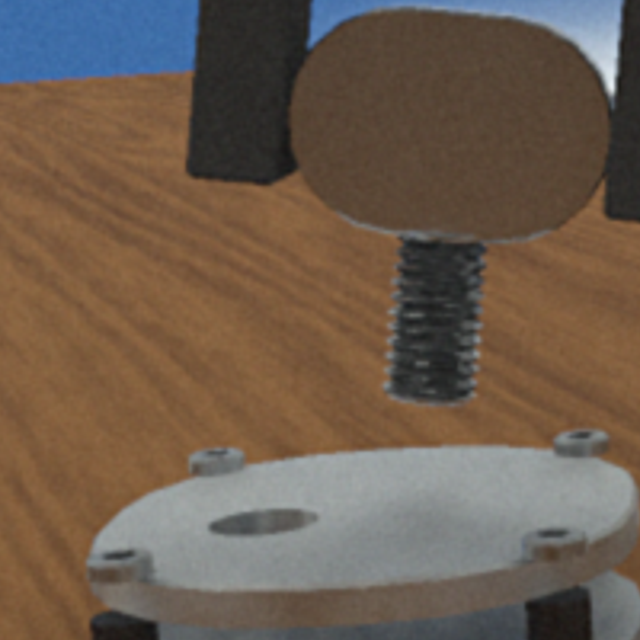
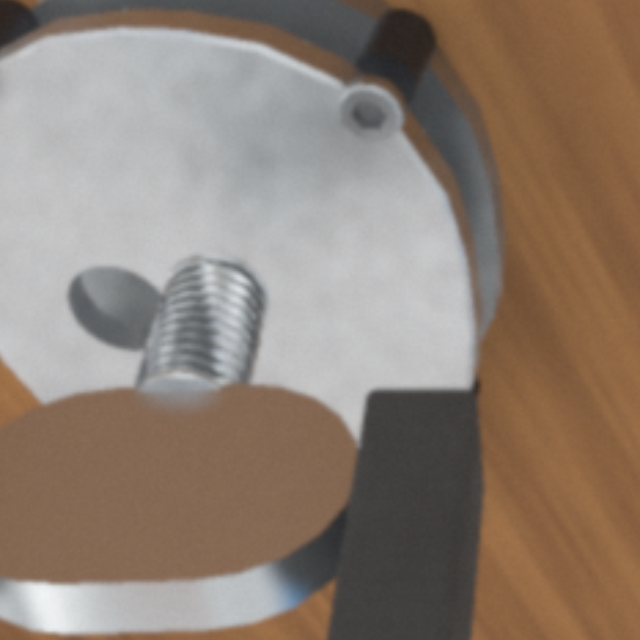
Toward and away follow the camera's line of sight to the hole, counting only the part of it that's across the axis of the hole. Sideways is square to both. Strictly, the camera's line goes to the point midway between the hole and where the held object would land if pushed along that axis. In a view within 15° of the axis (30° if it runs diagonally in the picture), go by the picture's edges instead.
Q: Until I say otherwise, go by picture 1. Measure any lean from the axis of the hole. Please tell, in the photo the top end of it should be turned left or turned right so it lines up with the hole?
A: left

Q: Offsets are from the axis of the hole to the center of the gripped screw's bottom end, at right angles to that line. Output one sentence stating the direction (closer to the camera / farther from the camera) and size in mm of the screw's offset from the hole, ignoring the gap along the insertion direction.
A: The screw is 6.4 mm farther from the camera.

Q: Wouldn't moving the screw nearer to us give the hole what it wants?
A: Yes

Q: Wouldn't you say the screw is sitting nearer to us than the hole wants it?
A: No

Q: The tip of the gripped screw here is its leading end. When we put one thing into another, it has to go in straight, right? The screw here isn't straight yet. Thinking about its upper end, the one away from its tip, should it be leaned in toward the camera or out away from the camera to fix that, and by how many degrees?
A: Out away from the camera, 2 degrees.

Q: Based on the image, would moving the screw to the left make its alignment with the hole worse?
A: No

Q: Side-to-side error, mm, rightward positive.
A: 14.1 mm
